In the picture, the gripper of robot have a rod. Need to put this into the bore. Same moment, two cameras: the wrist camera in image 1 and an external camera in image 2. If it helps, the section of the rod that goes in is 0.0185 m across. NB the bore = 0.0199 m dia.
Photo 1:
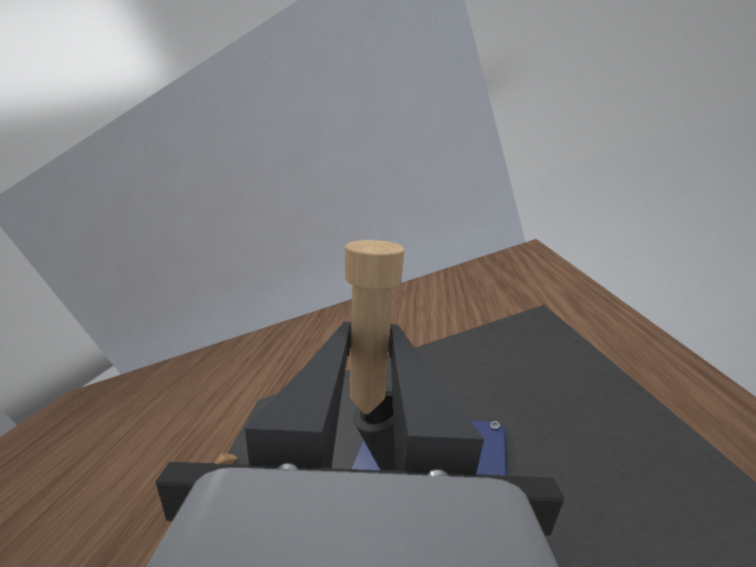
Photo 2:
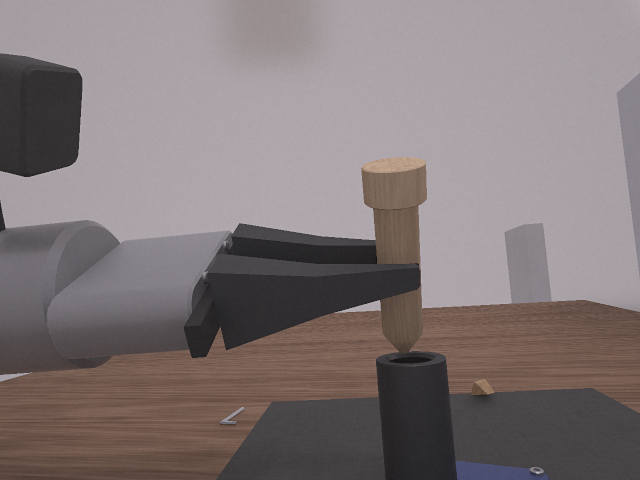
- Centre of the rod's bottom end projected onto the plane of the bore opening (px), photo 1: [368, 413]
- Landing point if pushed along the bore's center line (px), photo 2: [404, 355]
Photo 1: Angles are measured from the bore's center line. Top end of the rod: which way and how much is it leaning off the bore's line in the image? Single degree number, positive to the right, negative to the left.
23°
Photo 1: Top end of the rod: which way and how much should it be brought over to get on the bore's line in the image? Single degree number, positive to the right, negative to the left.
-23°
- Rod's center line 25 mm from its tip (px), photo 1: [368, 371]
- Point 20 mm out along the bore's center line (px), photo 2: [406, 313]
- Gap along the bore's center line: 2.2 mm
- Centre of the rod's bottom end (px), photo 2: [403, 350]
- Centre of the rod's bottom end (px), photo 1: [366, 410]
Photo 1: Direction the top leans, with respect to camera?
Toward the camera.
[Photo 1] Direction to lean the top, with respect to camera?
Away from the camera.
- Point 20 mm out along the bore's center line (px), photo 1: [365, 378]
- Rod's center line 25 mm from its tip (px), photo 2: [401, 304]
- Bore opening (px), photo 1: [379, 406]
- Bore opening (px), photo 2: [410, 357]
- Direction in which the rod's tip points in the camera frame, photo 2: [0.12, 0.93, 0.36]
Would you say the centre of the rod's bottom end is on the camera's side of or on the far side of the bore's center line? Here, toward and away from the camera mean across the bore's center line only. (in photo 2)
Far side
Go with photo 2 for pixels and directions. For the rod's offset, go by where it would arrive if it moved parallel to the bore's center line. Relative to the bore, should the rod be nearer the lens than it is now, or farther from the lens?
Nearer
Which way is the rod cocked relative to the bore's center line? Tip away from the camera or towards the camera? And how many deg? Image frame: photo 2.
25° away
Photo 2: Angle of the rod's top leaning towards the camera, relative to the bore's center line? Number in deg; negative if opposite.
25
